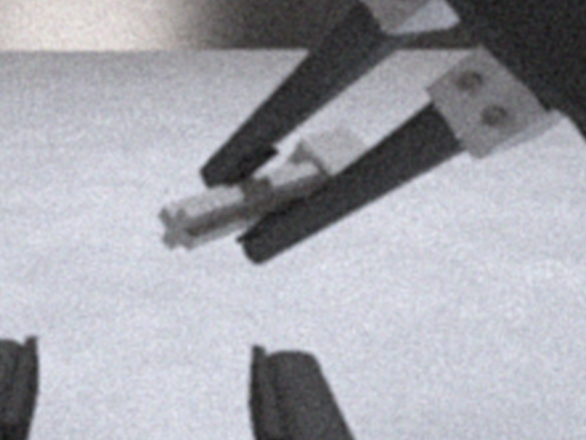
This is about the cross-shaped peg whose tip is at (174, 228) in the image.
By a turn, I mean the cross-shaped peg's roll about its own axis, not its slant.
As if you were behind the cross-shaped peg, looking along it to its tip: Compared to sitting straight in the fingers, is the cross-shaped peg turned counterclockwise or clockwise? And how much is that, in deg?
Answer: Clockwise, 15°

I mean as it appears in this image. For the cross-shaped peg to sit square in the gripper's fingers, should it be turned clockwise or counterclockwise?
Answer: Clockwise

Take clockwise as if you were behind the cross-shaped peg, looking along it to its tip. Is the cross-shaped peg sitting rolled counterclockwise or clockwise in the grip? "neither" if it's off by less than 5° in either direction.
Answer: Clockwise

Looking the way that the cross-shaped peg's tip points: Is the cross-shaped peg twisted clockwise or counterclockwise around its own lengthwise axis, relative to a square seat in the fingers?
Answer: Clockwise
